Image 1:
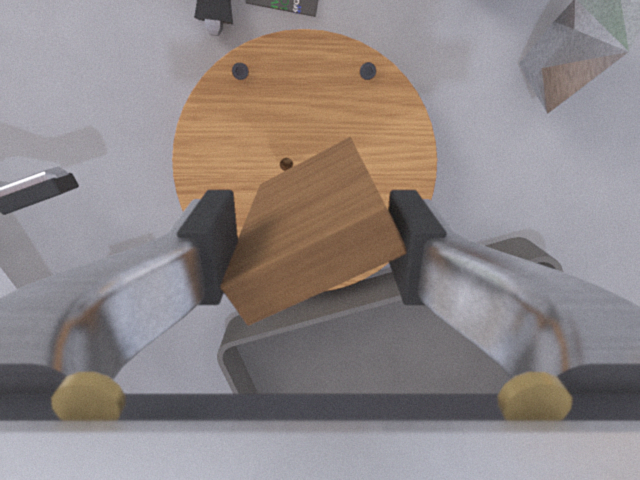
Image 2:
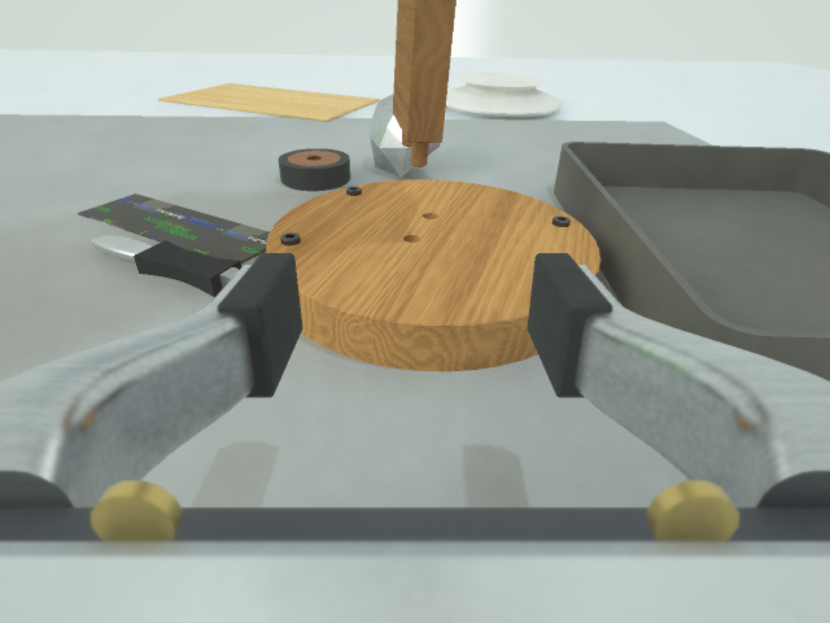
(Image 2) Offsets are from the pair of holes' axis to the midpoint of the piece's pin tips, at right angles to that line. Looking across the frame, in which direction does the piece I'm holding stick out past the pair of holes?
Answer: To the left.
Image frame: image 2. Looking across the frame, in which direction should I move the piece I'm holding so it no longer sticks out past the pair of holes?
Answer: To the right.
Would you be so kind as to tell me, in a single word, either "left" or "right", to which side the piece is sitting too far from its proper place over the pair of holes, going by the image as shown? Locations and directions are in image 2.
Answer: left
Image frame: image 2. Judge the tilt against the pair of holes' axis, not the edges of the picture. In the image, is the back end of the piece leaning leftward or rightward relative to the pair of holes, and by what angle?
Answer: Rightward, 2.9°
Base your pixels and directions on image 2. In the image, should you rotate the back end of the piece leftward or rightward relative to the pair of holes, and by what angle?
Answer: Leftward, 2.9°
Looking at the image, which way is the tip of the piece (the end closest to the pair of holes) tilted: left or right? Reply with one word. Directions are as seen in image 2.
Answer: left
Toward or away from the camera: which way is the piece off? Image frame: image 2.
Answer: Away from the camera
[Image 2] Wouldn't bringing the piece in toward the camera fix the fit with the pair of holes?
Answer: Yes
